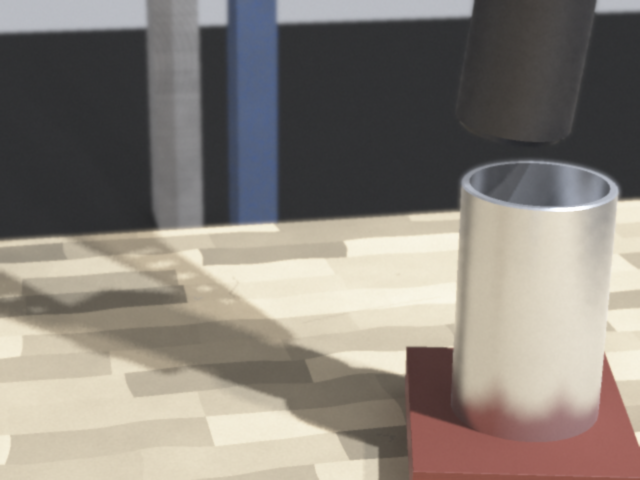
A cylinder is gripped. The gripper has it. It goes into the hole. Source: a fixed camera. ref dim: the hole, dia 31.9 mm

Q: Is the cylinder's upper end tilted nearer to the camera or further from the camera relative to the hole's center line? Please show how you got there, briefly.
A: If it were straight, the cylinder would be seen about 74° from end-on
It's seen about 72° from end-on
Its upper end leans 74 - 72 = 2° nearer to the camera, so its tip points further from the camera
=> nearer
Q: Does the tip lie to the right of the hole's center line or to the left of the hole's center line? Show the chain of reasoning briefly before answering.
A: Tip at (511, 129), hole at (539, 183)
Gap along the axis ≈ 10.7 mm
Pushed straight in, it lands at (508, 173)
Its miss has a component of 31.6 px to the left
Scale that way ≈ 4.38 px/mm
Offset = 31.6 / 4.38 = 7.2 mm
=> left
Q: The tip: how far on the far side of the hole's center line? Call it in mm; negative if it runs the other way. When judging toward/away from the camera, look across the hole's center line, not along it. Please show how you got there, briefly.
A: Tip at (511, 129), hole at (539, 183)
Gap along the axis ≈ 10.7 mm
Pushed straight in, it lands at (508, 173)
Its miss has a component of 8.3 px further from the camera
Scale that way ≈ 1.32 px/mm
Offset = 8.3 / 1.32 = 6.3 mm
=> 6.3
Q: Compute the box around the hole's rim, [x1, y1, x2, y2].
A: [469, 162, 610, 206]
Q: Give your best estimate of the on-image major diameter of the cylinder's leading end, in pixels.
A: 99
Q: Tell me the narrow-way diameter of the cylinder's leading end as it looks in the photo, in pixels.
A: 30
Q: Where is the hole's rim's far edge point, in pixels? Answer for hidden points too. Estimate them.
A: (540, 163)
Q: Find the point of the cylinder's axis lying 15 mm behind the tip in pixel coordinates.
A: (522, 67)
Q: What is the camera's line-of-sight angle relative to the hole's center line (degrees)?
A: 72
